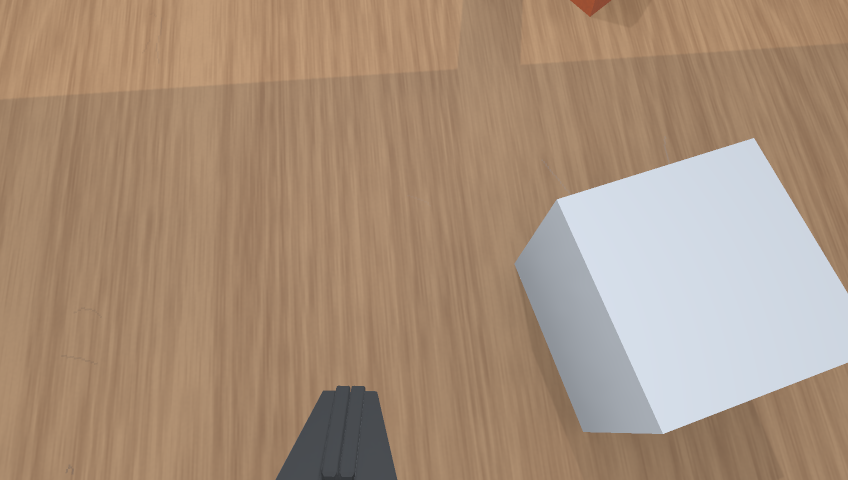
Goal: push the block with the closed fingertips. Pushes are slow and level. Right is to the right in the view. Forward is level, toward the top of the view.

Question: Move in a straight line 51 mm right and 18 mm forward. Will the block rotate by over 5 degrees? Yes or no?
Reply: No
